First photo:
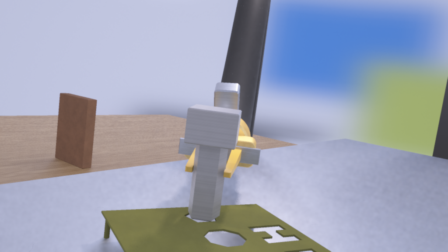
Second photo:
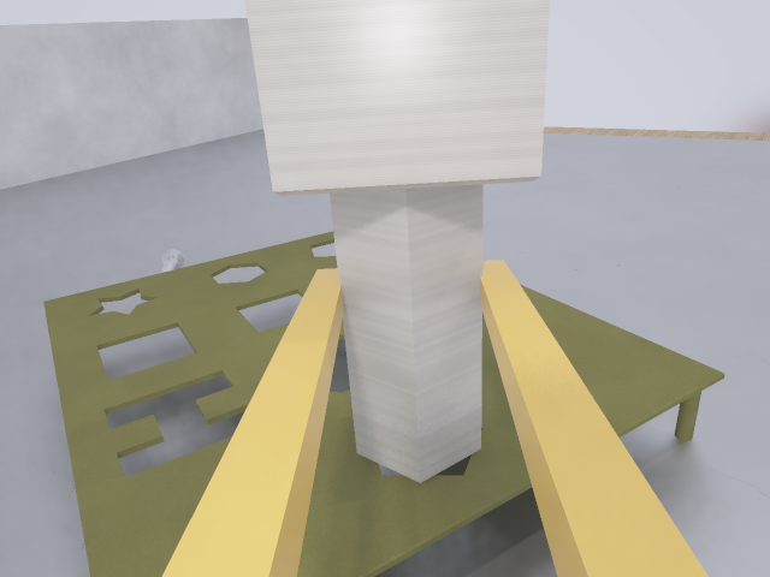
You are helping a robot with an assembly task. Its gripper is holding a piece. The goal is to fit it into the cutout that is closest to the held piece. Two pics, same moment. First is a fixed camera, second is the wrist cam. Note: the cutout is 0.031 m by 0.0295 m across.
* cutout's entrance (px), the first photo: [201, 216]
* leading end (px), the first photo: [202, 216]
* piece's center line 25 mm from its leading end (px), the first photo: [206, 190]
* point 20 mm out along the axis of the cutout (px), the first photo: [203, 196]
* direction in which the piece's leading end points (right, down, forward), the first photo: [-0.13, 0.98, 0.13]
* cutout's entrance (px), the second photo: [423, 439]
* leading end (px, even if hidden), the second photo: [418, 441]
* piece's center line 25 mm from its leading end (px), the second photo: [414, 357]
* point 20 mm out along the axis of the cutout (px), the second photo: [420, 372]
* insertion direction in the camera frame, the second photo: [0.06, 0.91, 0.41]
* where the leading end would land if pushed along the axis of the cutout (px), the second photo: [418, 442]
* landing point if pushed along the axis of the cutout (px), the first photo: [202, 216]

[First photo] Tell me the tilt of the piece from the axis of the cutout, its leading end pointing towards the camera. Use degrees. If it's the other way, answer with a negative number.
0.0

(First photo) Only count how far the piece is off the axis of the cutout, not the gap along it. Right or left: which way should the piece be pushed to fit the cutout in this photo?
It should be pushed to the left.

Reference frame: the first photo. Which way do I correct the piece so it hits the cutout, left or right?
left
